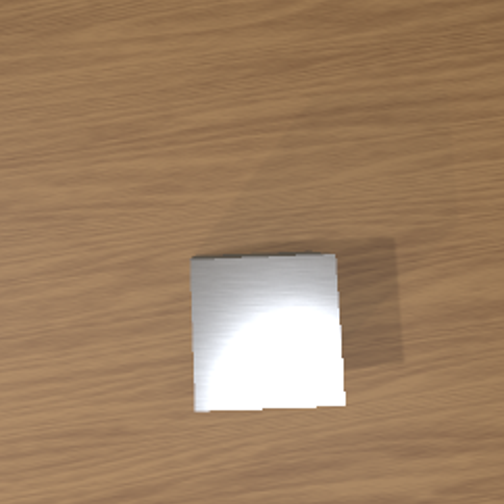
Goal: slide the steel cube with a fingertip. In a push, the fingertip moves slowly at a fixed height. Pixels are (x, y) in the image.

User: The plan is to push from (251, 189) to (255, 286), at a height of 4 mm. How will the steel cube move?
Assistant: It slides along with almost no turn.
